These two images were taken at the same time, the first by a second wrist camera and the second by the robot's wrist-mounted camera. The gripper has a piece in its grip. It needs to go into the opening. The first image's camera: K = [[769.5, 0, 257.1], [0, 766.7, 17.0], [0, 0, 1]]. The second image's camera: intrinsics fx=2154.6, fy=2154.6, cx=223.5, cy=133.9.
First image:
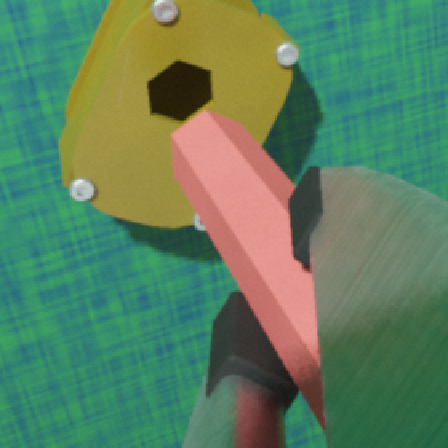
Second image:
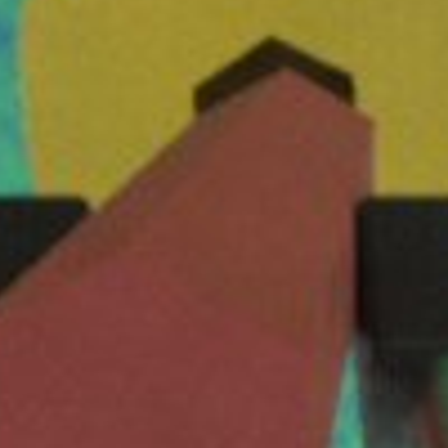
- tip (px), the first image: (206, 147)
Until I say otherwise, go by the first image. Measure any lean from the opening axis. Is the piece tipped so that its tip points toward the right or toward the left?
Its tip points toward the left.
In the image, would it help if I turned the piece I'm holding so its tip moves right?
Yes
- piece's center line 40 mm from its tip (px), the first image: (285, 257)
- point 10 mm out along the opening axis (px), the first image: (190, 113)
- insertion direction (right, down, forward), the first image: [-0.29, -0.34, 0.89]
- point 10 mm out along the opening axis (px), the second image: (279, 145)
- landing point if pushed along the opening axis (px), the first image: (181, 93)
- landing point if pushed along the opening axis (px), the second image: (277, 127)
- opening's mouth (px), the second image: (277, 129)
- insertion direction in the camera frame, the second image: [0.00, -0.14, 0.99]
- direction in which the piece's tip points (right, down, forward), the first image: [-0.36, -0.27, 0.89]
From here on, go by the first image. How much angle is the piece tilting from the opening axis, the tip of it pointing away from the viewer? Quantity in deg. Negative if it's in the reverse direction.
2.2
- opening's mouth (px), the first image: (181, 93)
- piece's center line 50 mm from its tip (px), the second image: (222, 282)
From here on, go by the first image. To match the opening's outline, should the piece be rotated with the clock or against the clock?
against
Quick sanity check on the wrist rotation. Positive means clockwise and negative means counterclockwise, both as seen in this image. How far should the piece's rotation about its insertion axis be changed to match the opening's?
-4.2°
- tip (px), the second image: (284, 170)
